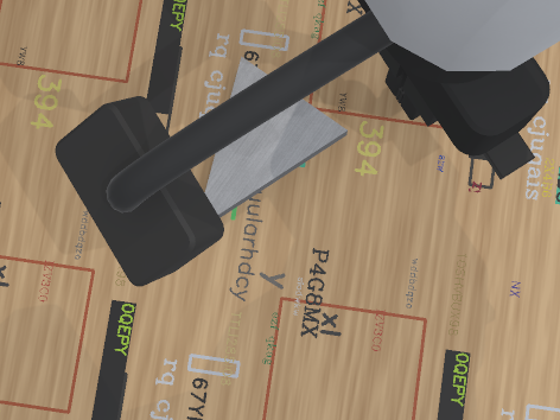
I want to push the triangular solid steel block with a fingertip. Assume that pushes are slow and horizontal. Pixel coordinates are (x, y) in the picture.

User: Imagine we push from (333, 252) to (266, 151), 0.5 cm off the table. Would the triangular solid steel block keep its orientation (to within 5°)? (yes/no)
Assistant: yes
